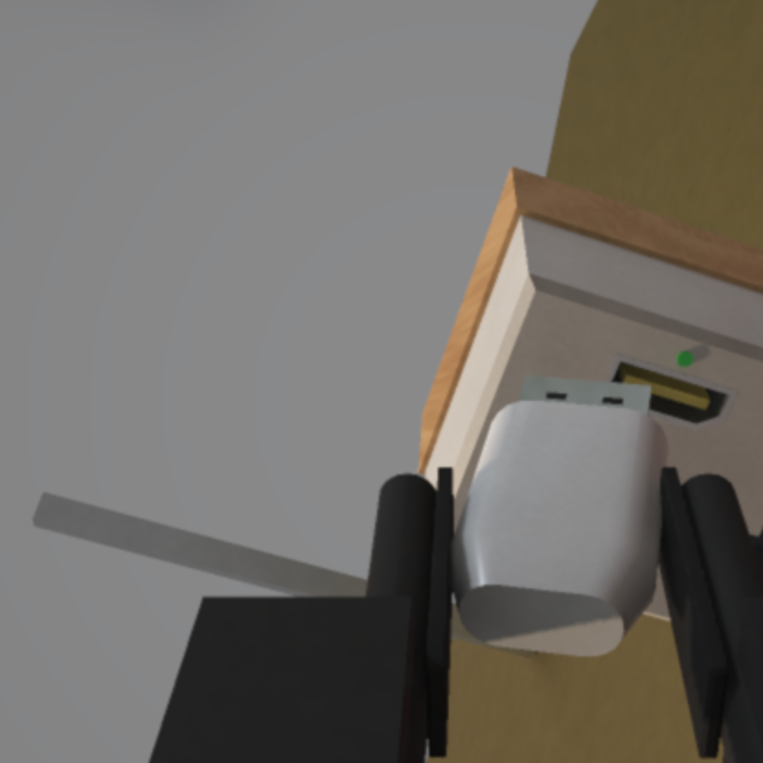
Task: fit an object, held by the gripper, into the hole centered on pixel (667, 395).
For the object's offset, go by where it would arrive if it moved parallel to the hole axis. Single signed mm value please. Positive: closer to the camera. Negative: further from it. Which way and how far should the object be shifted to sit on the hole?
-8
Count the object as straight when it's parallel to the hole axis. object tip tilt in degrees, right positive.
12
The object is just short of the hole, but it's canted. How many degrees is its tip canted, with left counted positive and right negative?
-12°
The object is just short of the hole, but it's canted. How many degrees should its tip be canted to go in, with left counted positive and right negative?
+12°
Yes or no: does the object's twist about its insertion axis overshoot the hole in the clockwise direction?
No
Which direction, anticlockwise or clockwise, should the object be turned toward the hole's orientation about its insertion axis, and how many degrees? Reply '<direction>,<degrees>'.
clockwise,19
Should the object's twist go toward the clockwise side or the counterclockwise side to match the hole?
clockwise
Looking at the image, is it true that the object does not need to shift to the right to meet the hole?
No
